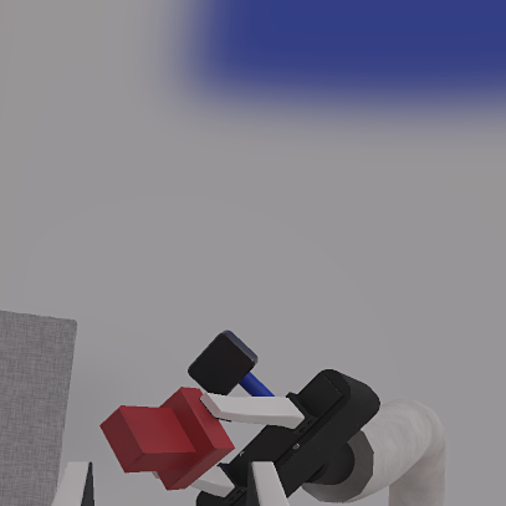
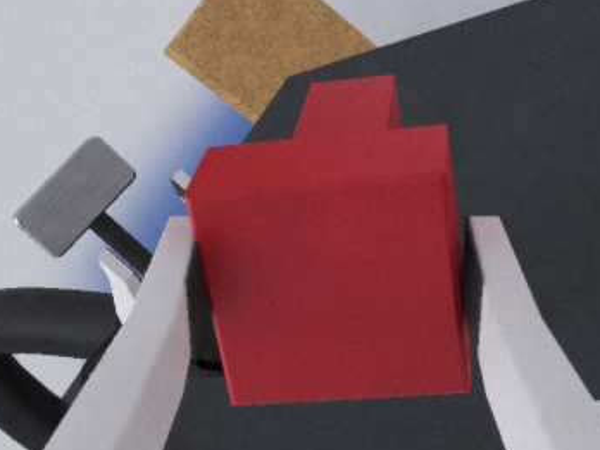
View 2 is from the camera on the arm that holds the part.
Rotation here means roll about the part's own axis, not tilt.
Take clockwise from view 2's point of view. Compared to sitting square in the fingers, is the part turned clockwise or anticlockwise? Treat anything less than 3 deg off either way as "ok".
Anticlockwise
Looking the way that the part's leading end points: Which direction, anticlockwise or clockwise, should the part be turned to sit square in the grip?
Clockwise
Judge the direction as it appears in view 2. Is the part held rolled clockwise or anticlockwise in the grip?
Anticlockwise
